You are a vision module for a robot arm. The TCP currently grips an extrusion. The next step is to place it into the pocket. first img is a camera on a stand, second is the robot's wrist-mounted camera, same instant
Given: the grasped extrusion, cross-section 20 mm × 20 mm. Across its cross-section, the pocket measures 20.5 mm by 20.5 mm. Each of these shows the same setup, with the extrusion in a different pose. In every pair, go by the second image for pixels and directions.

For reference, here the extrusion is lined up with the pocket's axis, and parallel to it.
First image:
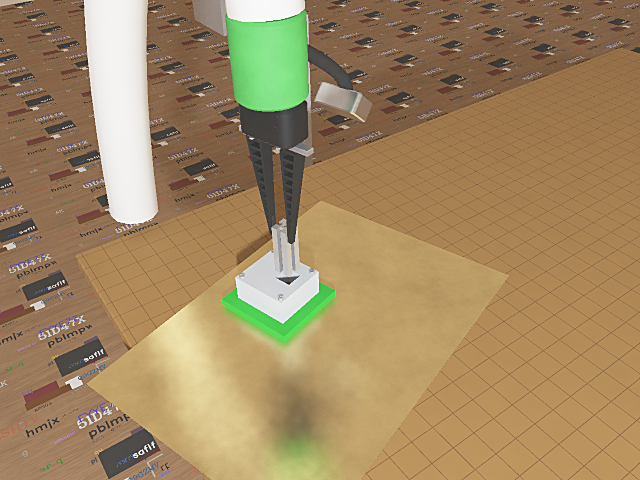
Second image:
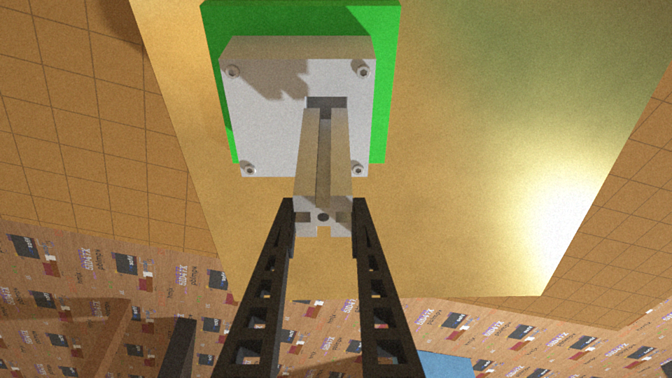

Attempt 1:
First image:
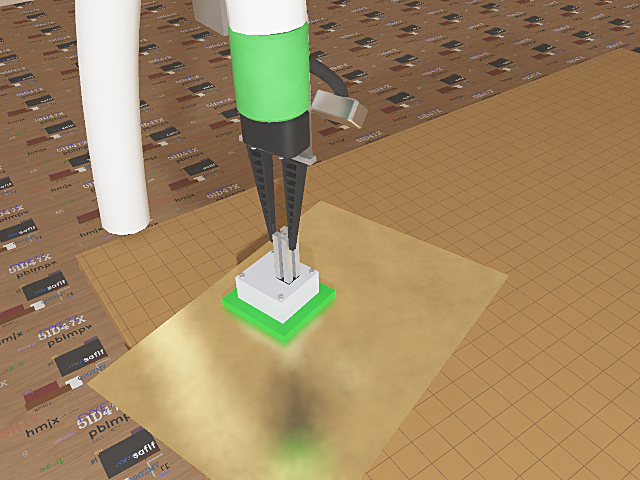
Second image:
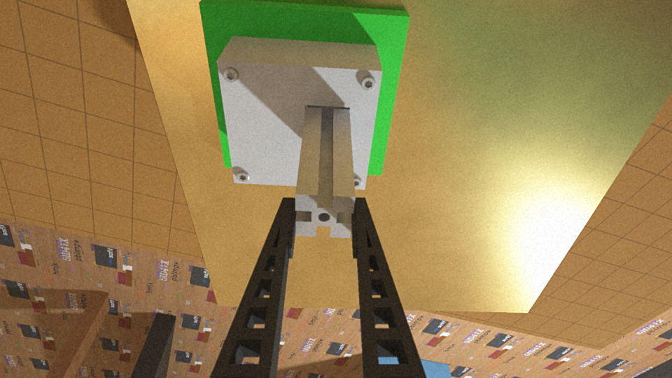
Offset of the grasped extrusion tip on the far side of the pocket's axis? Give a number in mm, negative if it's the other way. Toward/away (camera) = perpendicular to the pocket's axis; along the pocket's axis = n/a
0.0
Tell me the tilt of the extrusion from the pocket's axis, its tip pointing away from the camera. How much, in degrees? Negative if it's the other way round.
0.0
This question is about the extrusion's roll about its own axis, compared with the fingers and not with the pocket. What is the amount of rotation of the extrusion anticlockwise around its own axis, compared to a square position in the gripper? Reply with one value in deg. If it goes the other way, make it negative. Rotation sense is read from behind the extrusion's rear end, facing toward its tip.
-3.5
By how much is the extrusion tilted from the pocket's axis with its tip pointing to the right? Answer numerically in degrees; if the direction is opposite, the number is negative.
-0.3
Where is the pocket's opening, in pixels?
(326, 125)

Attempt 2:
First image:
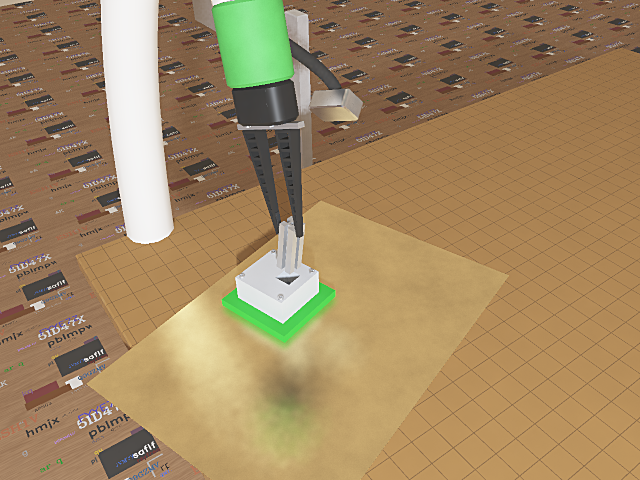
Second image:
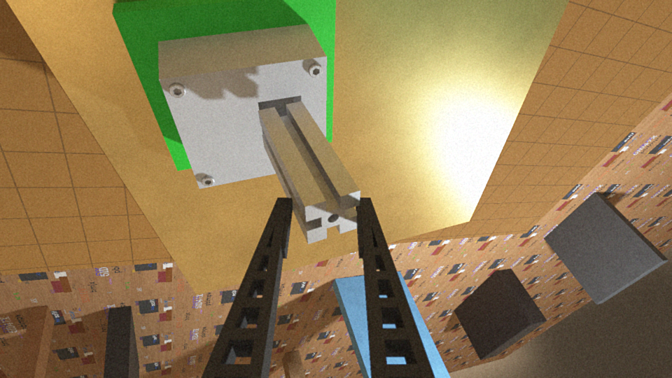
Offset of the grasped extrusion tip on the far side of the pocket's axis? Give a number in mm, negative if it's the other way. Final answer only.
-4.6
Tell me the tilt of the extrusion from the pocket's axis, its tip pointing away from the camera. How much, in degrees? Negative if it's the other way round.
3.0
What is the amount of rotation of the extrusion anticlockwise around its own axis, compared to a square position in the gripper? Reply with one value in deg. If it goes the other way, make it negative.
0.0
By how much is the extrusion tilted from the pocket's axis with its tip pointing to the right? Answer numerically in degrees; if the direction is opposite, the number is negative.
-5.8
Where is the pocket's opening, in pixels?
(281, 116)

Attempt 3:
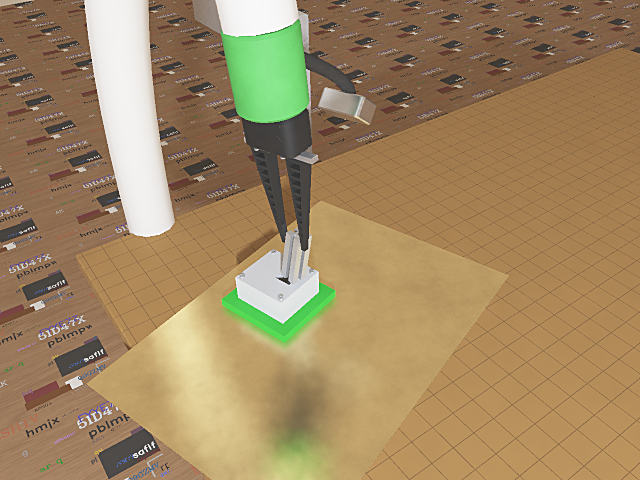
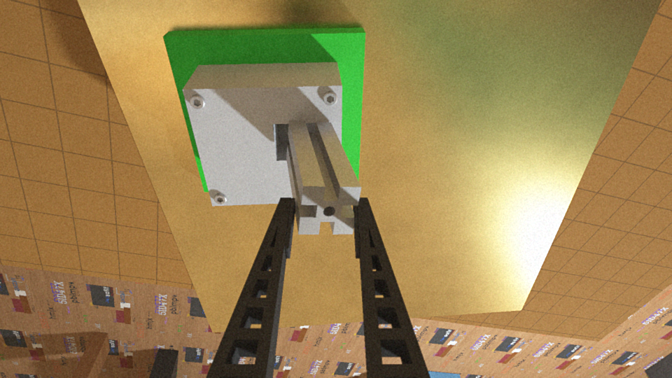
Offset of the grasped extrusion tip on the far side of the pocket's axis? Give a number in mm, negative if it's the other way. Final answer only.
-2.5
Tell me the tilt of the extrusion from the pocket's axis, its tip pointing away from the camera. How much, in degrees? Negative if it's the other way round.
5.9
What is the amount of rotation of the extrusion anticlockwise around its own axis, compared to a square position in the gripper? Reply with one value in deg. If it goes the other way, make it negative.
-7.4
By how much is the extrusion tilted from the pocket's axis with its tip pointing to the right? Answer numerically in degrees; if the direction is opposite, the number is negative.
-6.2
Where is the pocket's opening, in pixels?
(295, 142)

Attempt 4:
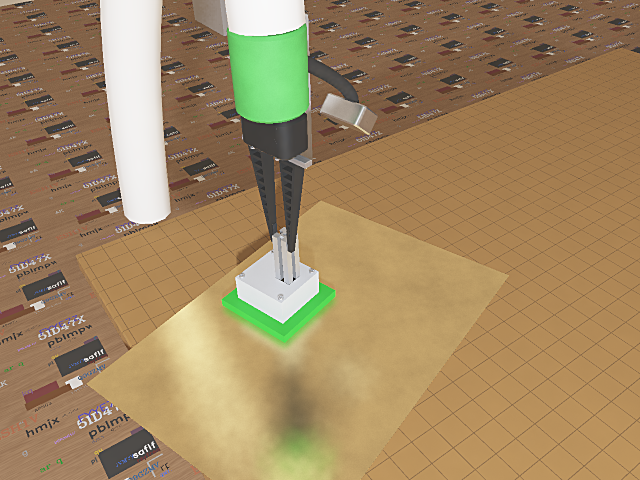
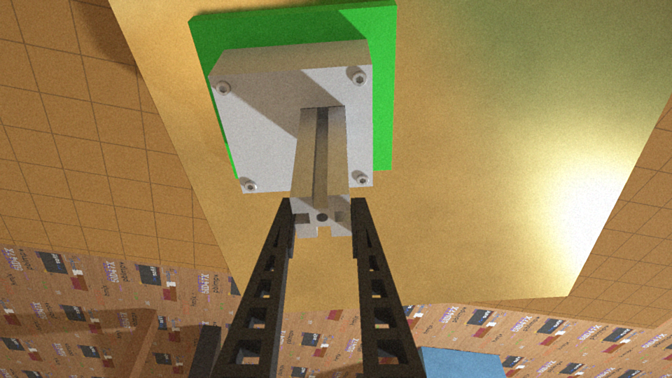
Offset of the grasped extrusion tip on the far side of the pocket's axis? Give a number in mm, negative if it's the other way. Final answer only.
0.0
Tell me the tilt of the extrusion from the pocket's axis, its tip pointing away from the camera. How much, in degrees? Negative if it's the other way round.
-0.4
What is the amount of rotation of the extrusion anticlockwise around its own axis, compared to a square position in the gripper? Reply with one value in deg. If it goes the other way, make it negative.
4.1
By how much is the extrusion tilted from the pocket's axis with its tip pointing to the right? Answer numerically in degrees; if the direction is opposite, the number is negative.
-0.2
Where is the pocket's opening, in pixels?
(324, 126)
